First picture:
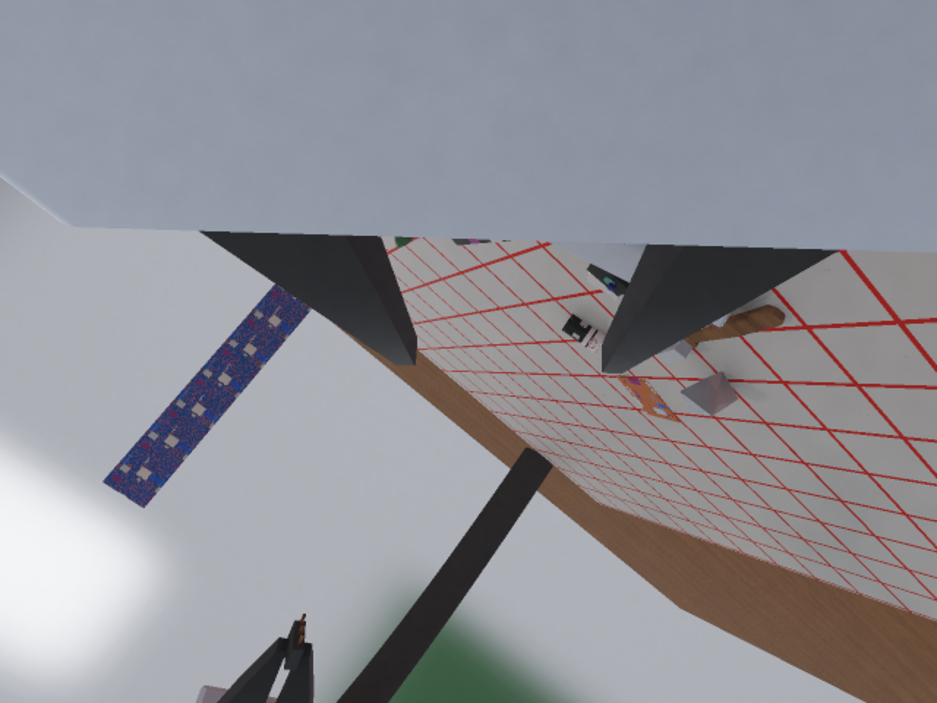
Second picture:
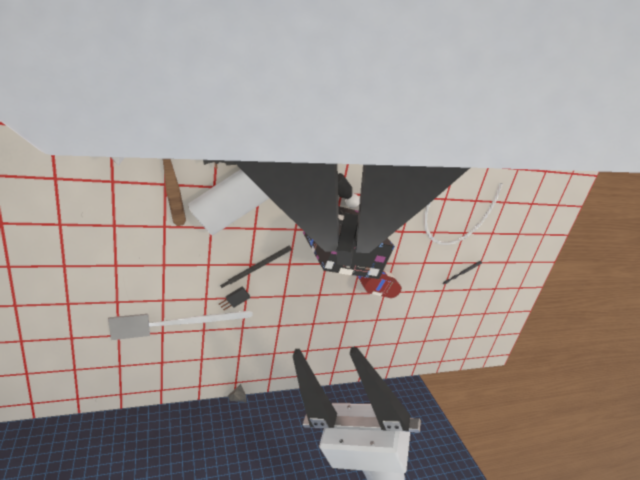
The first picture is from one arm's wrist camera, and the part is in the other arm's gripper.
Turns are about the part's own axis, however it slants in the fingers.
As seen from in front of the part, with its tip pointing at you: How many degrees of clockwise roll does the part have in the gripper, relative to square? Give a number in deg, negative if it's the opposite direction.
-9.4
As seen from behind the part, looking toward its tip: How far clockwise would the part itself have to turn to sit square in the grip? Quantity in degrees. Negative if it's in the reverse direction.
-9.4
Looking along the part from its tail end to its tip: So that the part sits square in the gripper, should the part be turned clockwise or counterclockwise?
Counterclockwise
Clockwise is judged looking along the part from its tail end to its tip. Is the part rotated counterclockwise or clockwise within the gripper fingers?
Clockwise
